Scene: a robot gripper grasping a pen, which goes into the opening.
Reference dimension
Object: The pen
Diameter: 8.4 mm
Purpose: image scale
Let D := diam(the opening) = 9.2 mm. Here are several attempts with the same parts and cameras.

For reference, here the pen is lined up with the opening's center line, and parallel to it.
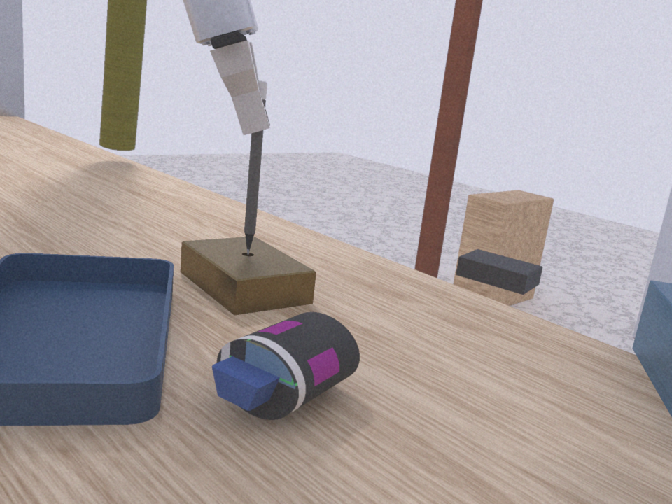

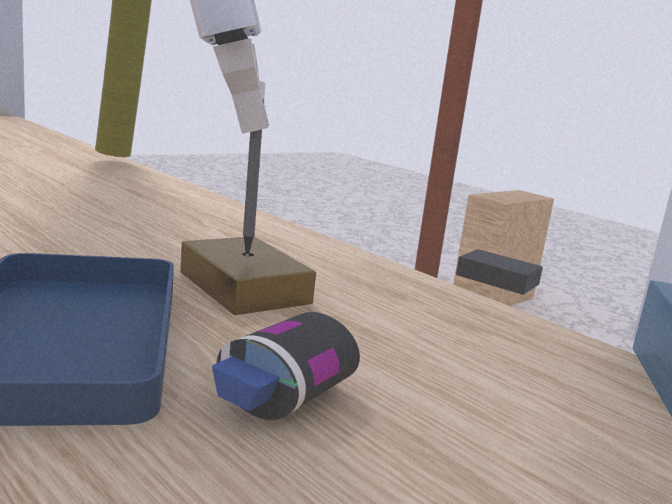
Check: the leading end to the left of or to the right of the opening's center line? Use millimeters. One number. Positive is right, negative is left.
-1
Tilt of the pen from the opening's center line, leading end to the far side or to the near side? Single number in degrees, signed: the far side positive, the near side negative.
-13.7
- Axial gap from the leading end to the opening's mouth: 3 mm

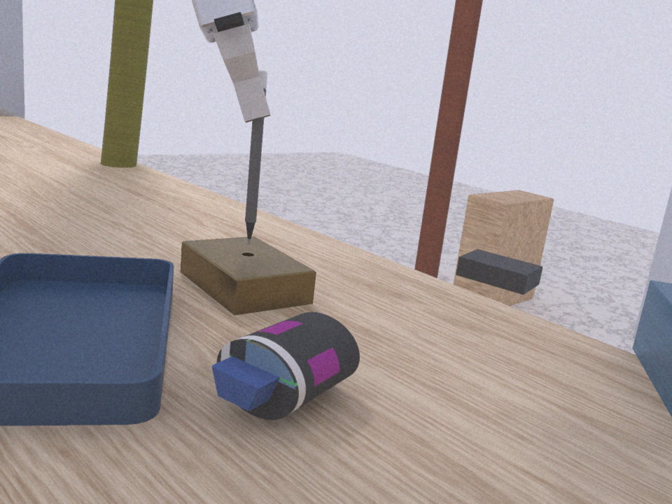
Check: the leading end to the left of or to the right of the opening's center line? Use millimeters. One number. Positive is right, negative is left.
0
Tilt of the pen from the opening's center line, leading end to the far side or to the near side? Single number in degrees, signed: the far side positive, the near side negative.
-8.6
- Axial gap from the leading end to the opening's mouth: 8 mm

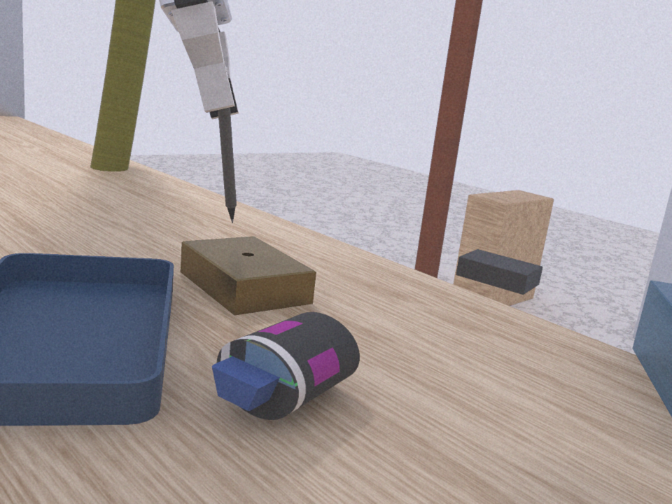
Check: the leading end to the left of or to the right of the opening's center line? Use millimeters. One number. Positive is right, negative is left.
-13
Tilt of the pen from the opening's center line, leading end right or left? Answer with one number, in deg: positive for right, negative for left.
+6.2
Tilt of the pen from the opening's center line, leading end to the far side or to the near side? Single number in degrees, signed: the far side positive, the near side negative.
+22.6
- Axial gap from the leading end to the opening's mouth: 17 mm

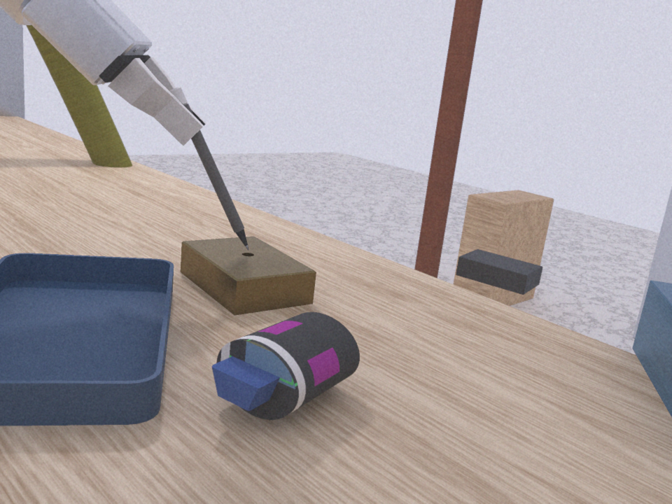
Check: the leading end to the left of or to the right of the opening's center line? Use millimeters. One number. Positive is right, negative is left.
0
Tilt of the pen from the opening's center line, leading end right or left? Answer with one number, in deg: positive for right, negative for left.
+27.7
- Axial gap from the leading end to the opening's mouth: 3 mm
